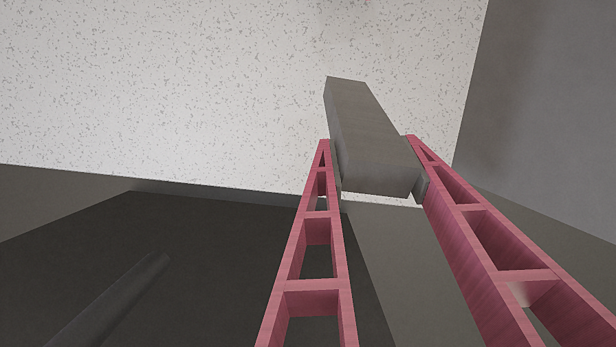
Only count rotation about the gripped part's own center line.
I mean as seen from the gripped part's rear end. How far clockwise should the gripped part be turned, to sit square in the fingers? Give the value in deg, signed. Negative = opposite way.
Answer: -12

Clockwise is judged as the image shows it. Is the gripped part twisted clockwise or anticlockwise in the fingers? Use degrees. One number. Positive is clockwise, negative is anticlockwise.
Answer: 12

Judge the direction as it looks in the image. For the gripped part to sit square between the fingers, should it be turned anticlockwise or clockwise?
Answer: anticlockwise
